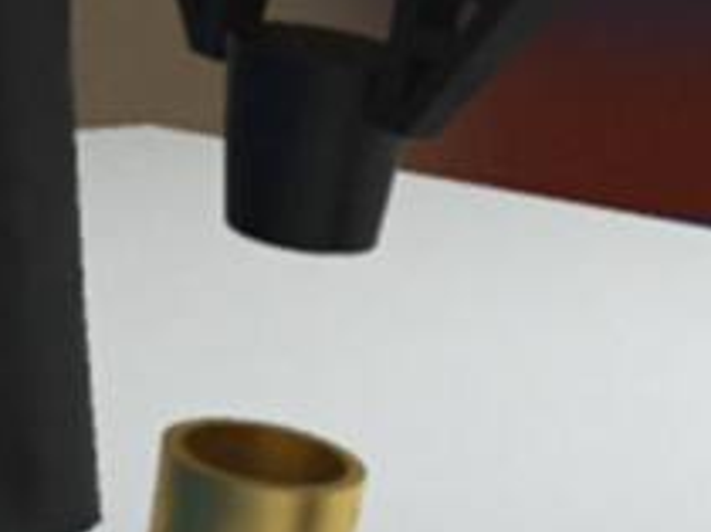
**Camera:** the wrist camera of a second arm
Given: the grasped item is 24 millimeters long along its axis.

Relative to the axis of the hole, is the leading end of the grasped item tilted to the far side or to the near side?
Far side
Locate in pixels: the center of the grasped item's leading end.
[301, 230]
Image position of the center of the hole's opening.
[265, 453]
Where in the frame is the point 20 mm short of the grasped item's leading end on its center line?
[320, 79]
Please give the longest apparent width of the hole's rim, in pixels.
172 px
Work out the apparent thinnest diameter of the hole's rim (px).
55 px
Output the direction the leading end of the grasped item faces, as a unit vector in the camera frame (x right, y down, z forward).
[-0.18, 0.85, 0.50]
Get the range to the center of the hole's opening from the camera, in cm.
26.4 cm
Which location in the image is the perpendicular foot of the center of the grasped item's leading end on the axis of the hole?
[302, 231]
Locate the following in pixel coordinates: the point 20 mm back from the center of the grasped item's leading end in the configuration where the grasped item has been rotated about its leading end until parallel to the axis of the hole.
[326, 79]
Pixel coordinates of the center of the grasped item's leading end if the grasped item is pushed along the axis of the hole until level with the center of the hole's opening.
[264, 452]
